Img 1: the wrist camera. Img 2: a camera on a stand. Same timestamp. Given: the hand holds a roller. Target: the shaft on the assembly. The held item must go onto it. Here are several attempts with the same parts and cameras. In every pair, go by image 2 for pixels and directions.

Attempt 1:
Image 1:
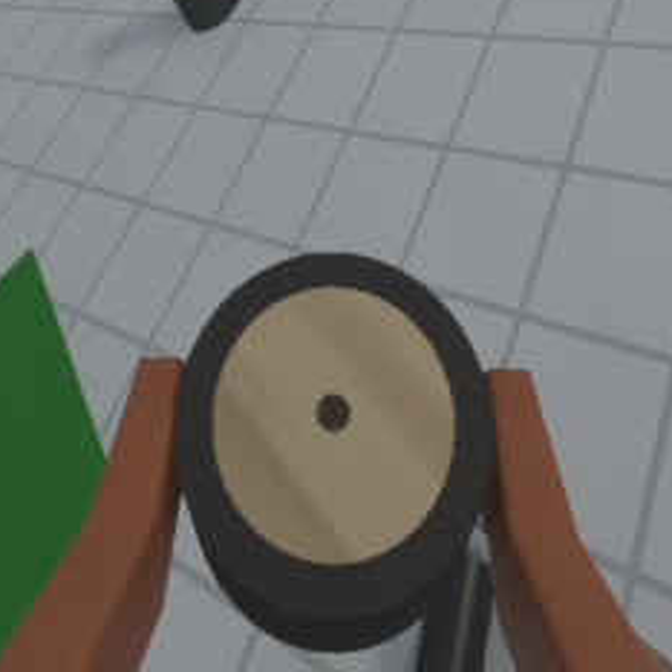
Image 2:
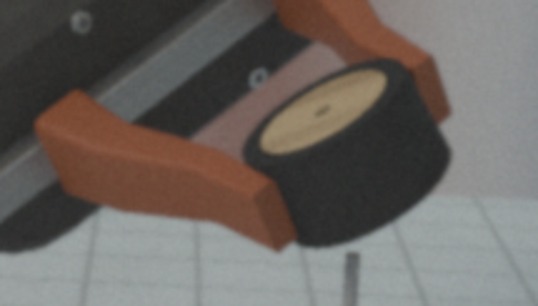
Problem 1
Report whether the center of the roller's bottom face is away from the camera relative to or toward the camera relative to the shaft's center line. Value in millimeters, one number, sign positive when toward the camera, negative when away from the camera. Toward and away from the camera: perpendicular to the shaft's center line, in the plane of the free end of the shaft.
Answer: -3.0
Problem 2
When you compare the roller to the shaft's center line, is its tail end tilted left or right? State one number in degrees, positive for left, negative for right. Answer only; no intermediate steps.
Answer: 31

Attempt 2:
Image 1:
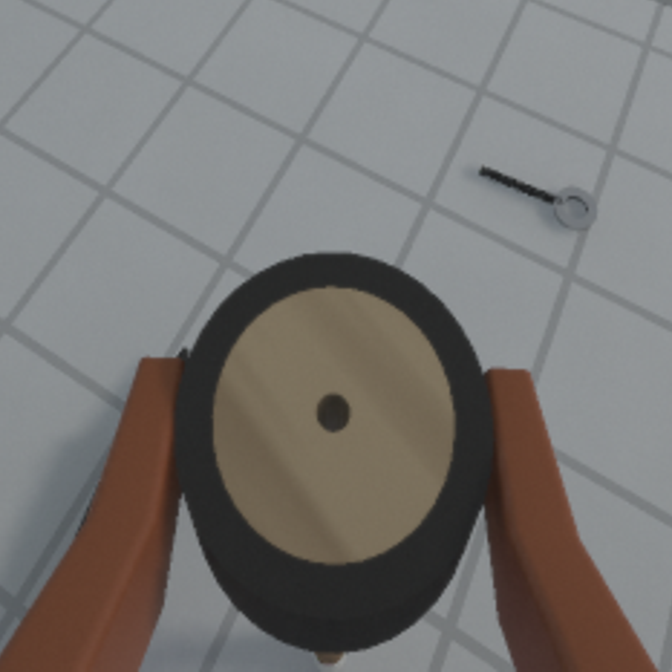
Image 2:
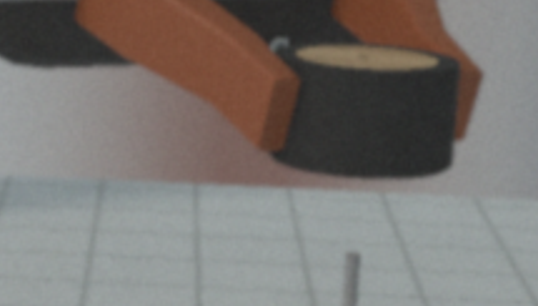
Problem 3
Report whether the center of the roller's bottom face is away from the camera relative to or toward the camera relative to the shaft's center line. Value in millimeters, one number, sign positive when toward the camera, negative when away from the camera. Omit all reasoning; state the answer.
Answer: 0.0
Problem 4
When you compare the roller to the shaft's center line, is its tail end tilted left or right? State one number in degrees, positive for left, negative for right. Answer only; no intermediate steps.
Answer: 0

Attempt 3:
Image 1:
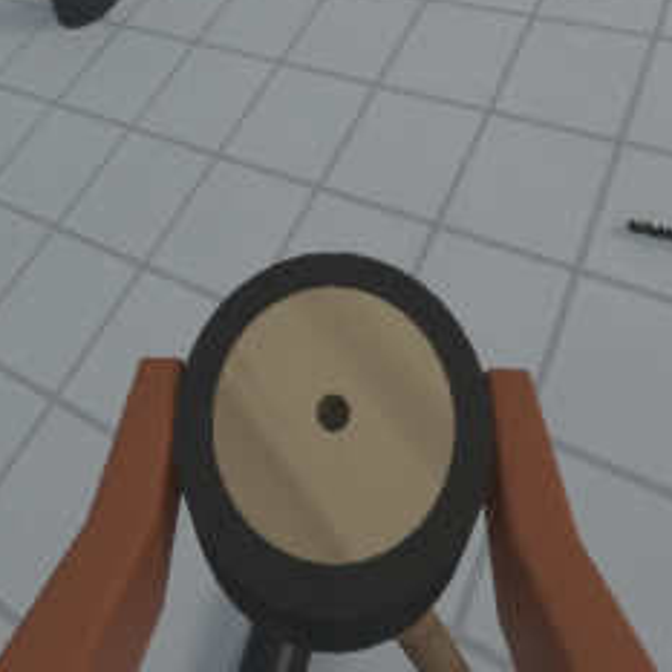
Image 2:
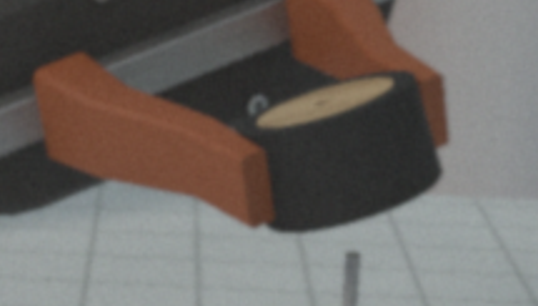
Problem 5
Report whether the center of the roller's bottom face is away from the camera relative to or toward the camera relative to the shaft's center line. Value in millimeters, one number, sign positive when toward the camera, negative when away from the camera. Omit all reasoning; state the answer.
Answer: 2.2
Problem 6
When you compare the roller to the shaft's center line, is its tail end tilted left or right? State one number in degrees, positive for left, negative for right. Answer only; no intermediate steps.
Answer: 20

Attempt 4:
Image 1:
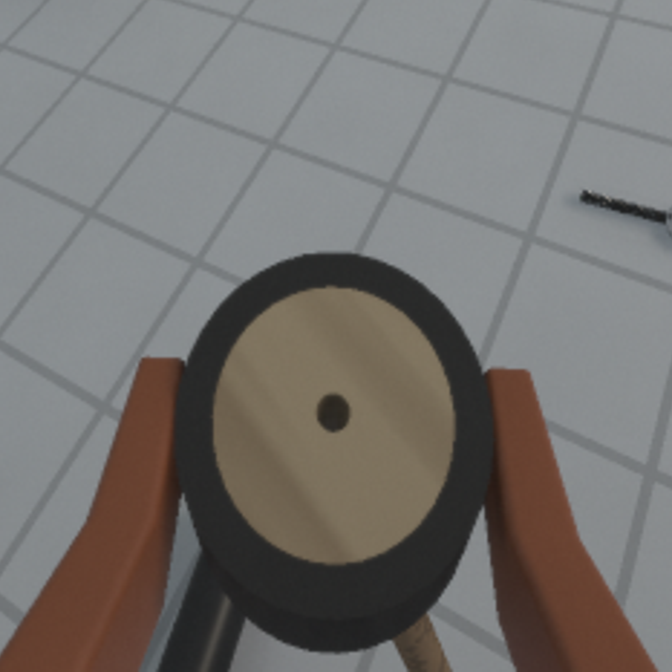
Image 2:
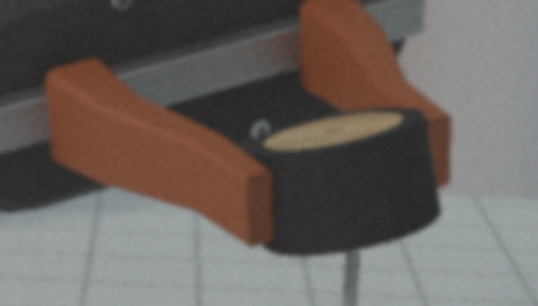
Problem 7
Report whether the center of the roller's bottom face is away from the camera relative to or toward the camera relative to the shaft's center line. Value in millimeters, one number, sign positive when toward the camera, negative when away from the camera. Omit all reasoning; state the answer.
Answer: -1.0
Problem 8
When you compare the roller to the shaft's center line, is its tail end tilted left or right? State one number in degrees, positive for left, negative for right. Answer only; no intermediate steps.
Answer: 14

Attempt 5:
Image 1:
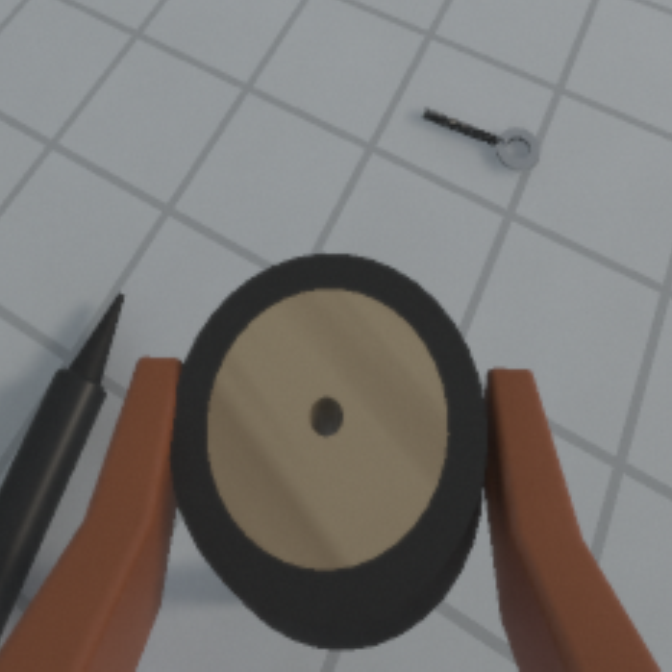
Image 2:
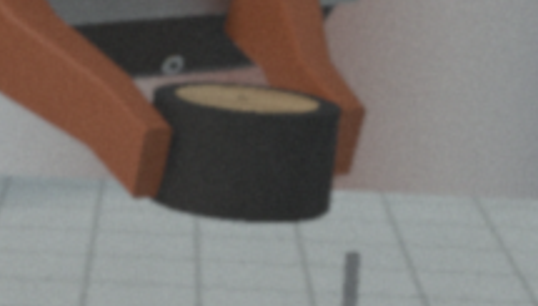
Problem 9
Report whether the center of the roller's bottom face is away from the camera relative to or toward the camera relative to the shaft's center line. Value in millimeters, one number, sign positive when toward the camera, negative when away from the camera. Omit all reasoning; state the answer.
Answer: 10.0
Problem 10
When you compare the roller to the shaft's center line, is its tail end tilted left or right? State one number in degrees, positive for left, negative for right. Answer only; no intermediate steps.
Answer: -2

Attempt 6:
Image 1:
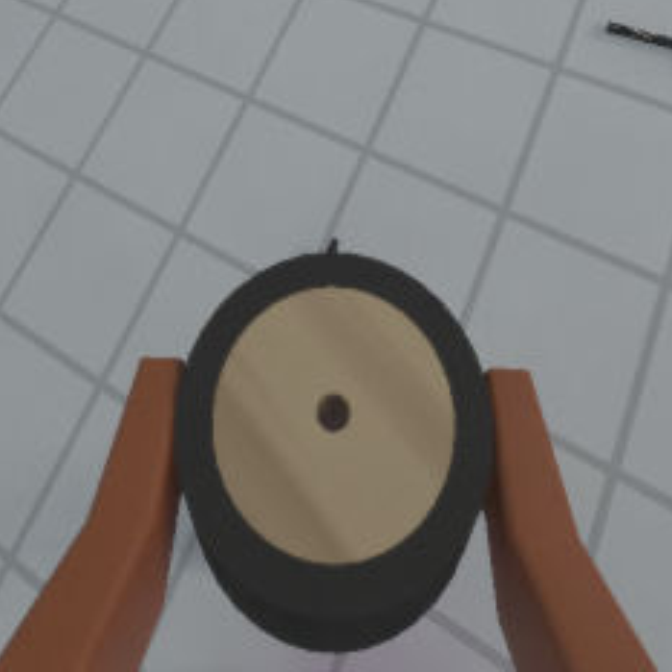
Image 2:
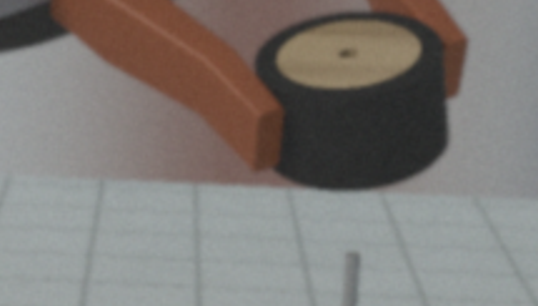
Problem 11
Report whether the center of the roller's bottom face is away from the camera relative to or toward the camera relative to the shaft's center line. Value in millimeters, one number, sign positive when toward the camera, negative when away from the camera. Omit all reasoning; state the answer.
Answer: -1.0
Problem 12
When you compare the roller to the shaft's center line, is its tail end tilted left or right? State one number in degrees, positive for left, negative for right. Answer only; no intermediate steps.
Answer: 8
